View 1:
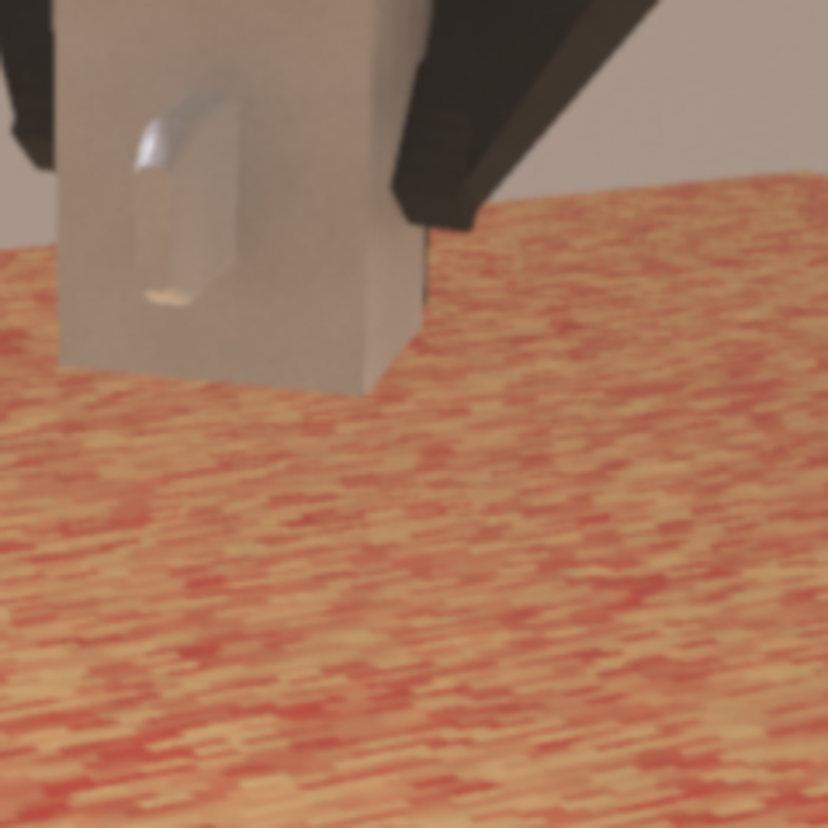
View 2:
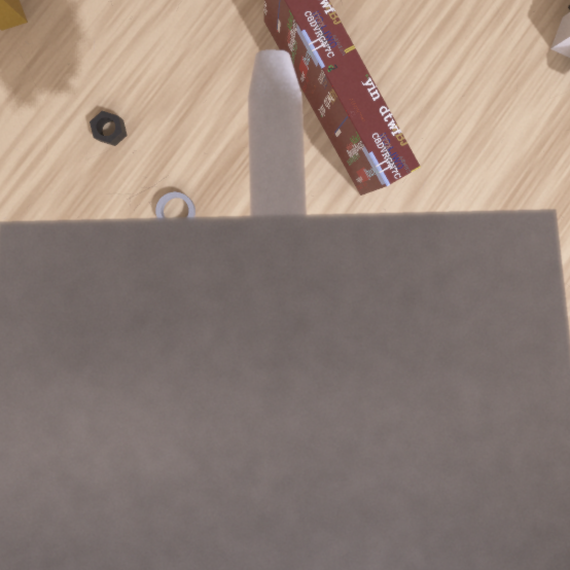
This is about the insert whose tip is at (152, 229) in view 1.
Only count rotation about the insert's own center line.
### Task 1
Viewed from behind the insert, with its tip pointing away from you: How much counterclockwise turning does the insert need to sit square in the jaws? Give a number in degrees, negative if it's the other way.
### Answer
+3
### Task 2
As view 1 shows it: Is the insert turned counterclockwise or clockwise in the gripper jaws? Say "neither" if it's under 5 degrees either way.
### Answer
neither
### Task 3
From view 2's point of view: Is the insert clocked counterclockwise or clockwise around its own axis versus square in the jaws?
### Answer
clockwise
